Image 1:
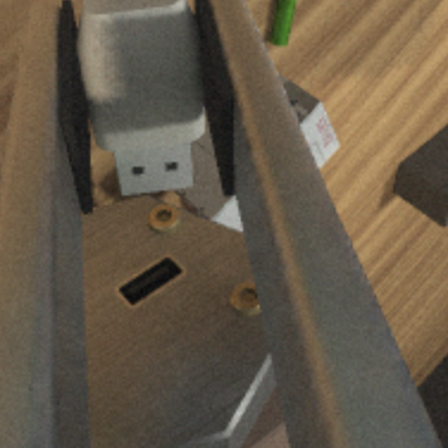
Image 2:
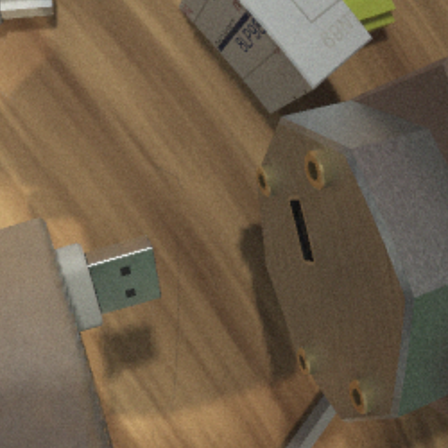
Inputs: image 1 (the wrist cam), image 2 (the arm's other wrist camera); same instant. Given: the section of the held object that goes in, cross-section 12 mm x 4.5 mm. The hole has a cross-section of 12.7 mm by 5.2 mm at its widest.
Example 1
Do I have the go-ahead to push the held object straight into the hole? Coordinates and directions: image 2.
Not yet. Roll the held object 31.6 degrees anticlockwise, as seen from its rear end. Move the held object 1 mm toward the bottom of the picture and 4 mm away from the viewer. Then slide it straight in.
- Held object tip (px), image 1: [156, 182]
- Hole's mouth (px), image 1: [150, 280]
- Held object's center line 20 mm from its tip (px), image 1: [144, 90]
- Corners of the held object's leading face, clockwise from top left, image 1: [119, 176], [191, 167], [194, 187], [121, 196]
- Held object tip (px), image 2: [154, 266]
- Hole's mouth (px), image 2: [301, 230]
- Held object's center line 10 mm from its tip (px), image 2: [103, 281]
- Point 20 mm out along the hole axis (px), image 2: [212, 257]
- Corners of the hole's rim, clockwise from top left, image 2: [289, 200], [299, 199], [314, 261], [303, 259]
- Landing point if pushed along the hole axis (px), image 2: [308, 221]
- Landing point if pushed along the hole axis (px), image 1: [170, 288]
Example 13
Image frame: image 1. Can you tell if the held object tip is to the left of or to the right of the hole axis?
Right
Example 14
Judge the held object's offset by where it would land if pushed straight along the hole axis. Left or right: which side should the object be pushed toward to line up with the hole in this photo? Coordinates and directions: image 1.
left
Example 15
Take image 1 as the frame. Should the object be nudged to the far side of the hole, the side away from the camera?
Yes
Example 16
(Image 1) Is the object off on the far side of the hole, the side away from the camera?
No
